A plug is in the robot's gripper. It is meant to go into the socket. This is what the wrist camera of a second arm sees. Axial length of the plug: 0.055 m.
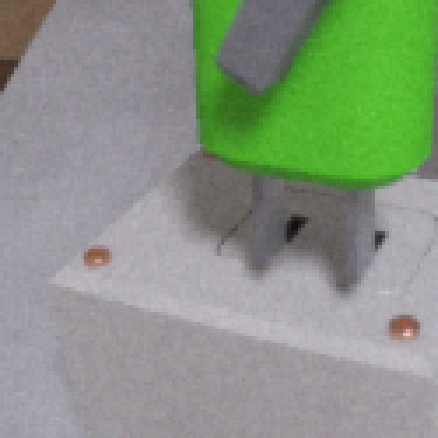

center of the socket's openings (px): (330, 236)
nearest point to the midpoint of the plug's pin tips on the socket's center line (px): (330, 211)
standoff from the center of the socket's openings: 4.2 mm
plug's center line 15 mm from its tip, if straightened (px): (311, 163)
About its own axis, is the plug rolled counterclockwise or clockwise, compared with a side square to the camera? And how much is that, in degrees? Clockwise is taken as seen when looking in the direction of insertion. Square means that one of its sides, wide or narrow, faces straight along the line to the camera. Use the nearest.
23° clockwise
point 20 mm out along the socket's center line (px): (328, 111)
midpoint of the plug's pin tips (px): (315, 265)
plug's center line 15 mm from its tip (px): (313, 161)
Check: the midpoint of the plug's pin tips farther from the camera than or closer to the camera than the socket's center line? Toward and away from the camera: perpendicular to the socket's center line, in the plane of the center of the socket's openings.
closer
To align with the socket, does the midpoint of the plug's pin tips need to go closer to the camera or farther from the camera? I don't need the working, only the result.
farther
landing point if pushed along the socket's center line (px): (315, 291)
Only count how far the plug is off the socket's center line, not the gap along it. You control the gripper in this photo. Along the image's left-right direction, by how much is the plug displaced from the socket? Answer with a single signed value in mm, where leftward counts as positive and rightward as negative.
+2.3 mm
